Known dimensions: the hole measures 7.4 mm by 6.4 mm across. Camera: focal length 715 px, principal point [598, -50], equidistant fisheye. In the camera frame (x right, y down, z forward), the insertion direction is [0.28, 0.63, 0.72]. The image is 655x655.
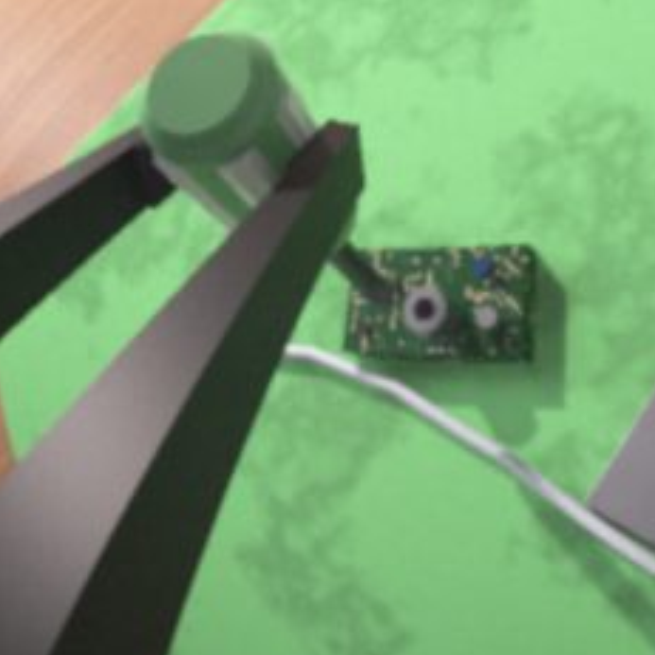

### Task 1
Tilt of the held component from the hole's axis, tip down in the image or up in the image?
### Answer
Down
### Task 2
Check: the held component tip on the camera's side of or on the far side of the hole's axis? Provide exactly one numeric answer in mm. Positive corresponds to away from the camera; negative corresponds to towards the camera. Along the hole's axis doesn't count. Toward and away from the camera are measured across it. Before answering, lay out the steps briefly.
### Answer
Tip at [379, 293], hole at [424, 309]
Gap along the axis ≈ 10.0 mm
Pushed straight in, it lands at [399, 302]
Its miss has a component of 25.2 px away from the camera
Scale that way ≈ 3.21 px/mm
Offset = 25.2 / 3.21 = 7.9 mm
So: 7.9
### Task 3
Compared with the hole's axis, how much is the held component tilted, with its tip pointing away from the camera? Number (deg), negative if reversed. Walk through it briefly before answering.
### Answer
Tip at [379, 293]
50 mm back along its center line: [312, 222]
If it were straight, that would be at [251, 225]
The difference has a component of 45.1 px towards the camera
At about 3.59 px/mm, that's 45.1 / 3.59 = 12.6 mm
Its back end leans asin(12.6 / 50) = 15° that way, so its tip points away from the camera
So: 15
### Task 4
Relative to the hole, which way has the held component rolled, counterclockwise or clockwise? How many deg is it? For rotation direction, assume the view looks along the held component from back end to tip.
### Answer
Unclear from this view: somewhere between 15° clockwise and 14° counterclockwise. A closer look or another angle would help.
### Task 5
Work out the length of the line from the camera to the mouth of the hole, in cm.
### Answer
19.5 cm
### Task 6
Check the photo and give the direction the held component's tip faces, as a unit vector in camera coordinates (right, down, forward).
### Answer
[0.00, 0.68, 0.73]
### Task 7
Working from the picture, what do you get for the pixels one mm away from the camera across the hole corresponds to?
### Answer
3.3
